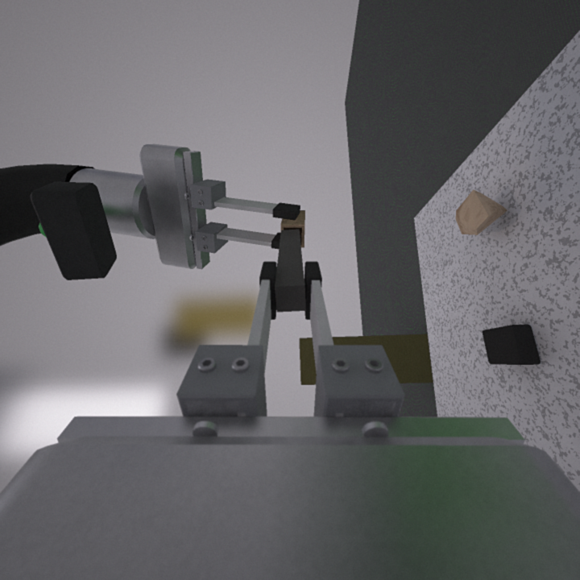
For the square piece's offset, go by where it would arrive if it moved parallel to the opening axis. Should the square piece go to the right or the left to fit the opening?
It should go to the right.
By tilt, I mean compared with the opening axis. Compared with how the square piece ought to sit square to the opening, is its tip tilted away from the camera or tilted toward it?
Away from the camera
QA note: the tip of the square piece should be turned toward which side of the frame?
Right
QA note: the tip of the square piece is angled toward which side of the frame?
Left
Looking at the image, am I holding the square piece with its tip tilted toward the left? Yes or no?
Yes
